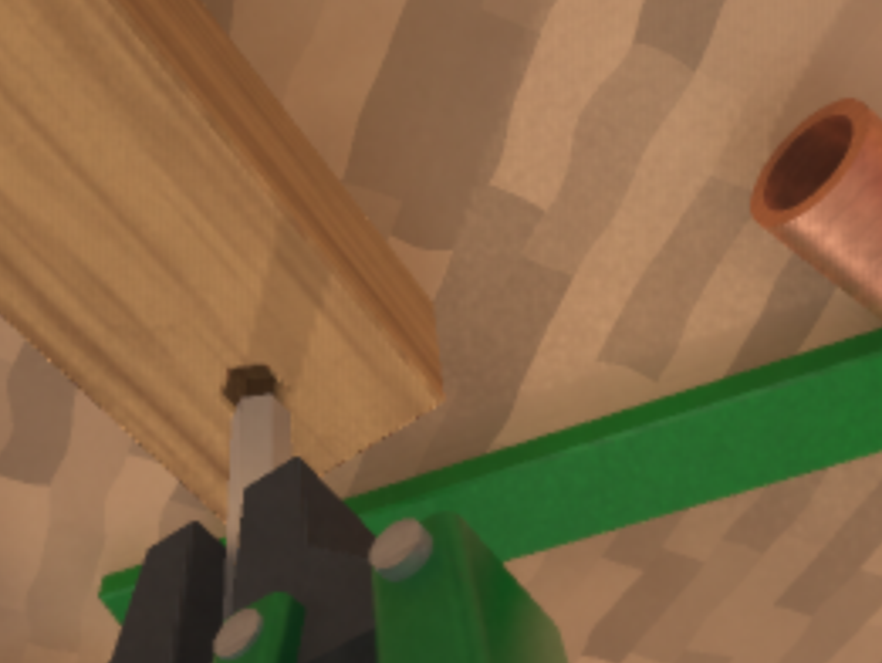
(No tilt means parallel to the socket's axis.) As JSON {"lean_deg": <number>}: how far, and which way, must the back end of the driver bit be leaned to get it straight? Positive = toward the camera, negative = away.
{"lean_deg": 4}
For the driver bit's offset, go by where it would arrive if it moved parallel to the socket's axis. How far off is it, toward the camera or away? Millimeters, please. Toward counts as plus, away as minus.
-2 mm
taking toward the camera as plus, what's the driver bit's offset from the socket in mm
-2 mm
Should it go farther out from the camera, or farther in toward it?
Farther in toward the camera, 2 mm.
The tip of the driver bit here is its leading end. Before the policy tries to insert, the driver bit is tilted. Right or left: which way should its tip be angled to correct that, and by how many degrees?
Right, 4 degrees
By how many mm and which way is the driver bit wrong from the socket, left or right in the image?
1 mm right
